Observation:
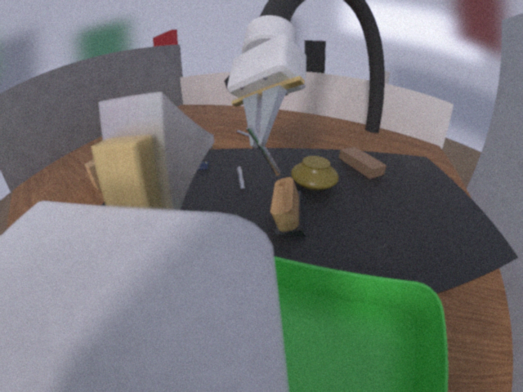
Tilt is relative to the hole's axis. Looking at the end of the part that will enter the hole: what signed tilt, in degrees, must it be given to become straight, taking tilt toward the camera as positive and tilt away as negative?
6°
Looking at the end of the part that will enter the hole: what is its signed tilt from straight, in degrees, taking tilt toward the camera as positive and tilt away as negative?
-6°
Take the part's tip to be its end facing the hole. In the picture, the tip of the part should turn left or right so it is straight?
left
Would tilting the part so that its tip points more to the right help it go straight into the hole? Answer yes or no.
no
